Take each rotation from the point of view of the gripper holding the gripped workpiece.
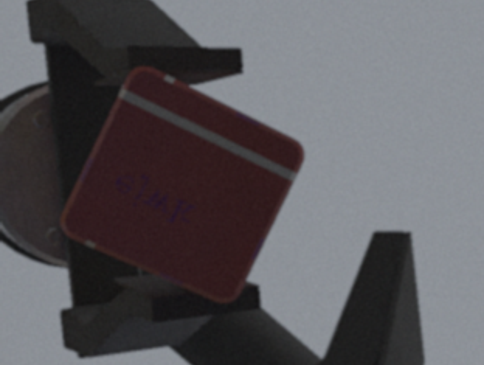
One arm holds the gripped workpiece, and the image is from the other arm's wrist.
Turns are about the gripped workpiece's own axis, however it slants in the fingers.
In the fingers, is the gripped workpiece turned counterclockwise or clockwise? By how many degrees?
counterclockwise, 29°
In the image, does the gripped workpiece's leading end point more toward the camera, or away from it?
toward
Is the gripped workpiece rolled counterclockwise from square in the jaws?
yes
